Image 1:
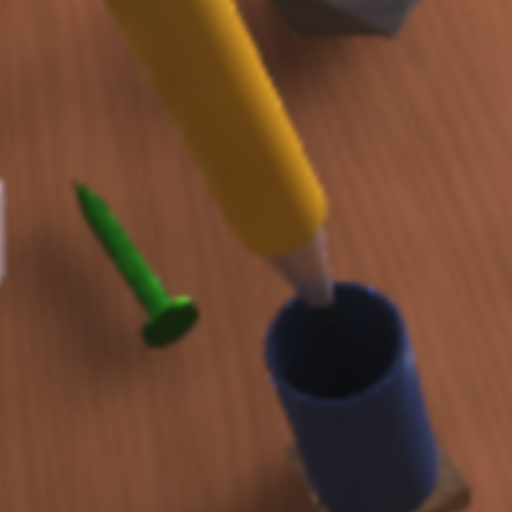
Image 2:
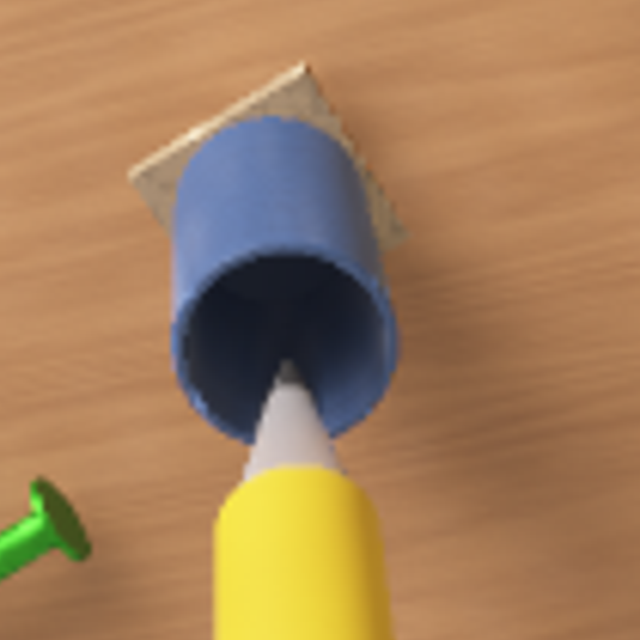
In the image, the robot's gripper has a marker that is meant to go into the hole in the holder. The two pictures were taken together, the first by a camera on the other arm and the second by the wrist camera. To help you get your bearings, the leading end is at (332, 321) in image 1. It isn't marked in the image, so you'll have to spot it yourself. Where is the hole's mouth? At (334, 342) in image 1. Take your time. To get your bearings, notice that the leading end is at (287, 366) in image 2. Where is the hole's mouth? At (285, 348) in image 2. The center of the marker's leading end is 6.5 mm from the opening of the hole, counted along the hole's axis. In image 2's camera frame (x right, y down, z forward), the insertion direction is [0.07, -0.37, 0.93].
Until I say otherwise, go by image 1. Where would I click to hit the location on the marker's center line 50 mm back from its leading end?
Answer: (238, 137)

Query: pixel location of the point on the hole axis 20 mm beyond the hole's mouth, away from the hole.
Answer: (314, 276)

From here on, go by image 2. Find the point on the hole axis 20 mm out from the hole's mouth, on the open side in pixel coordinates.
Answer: (293, 428)

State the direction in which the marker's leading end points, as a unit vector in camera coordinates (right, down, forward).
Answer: [0.07, -0.47, 0.88]

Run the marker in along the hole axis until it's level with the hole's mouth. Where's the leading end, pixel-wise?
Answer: (285, 342)

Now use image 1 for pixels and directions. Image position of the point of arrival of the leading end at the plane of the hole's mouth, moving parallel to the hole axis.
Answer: (339, 341)

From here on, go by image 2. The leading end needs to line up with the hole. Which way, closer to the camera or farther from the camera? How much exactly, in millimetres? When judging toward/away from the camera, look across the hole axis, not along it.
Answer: Farther, 0.7 mm

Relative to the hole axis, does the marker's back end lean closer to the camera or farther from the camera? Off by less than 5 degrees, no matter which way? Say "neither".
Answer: Farther

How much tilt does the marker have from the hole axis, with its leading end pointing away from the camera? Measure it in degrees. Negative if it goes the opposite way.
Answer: -6
